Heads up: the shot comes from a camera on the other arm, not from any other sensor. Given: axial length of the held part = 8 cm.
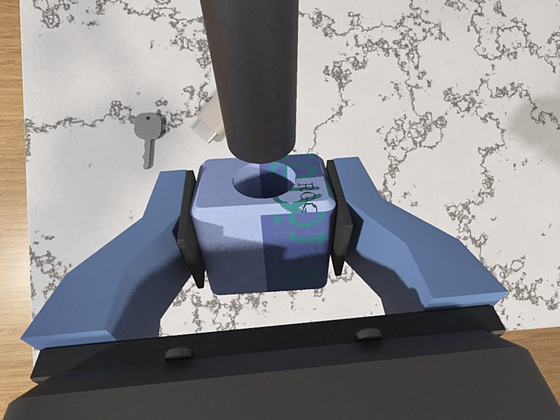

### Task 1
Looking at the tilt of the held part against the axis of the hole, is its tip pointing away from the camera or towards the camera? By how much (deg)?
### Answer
Away, 11.4°
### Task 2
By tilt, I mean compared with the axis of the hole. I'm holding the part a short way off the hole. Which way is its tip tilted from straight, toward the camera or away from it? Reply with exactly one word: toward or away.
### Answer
away
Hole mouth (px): (264, 178)
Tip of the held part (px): (262, 145)
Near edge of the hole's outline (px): (265, 198)
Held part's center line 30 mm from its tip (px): (251, 20)
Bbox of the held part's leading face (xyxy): [236, 129, 287, 163]
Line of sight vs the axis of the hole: 54.5°
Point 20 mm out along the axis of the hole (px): (259, 109)
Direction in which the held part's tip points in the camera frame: [0.02, 0.61, 0.79]
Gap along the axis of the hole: 10 mm
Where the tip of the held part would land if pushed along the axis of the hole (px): (264, 178)
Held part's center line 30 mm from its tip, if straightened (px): (252, 10)
